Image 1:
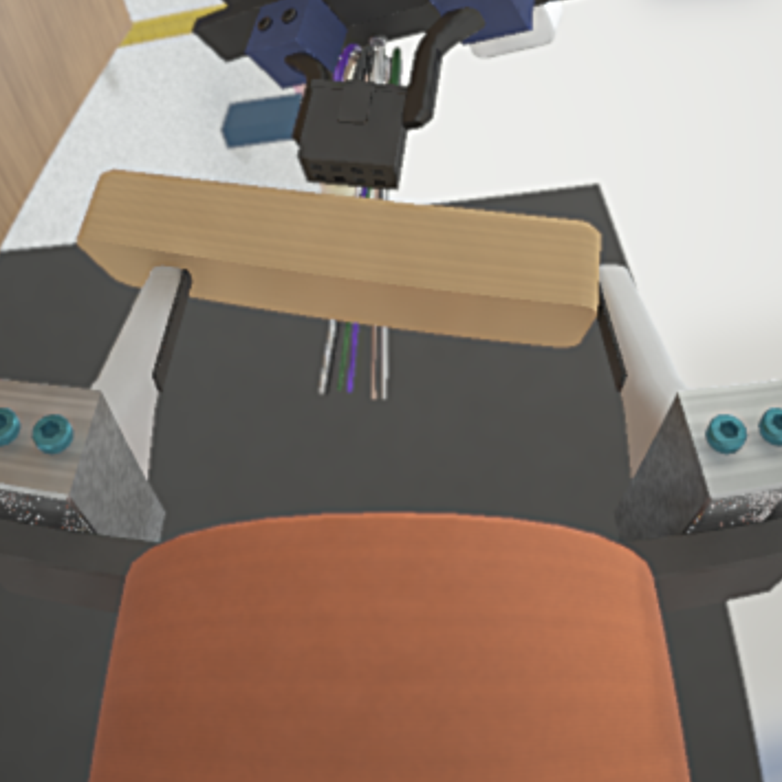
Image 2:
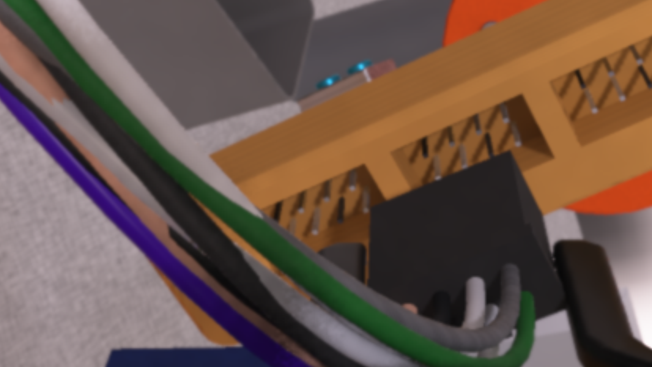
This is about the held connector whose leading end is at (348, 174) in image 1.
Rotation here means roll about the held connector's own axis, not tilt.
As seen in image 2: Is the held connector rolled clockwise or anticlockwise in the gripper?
Anticlockwise
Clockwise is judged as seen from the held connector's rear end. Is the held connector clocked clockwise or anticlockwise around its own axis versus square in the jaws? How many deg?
25 degrees anticlockwise
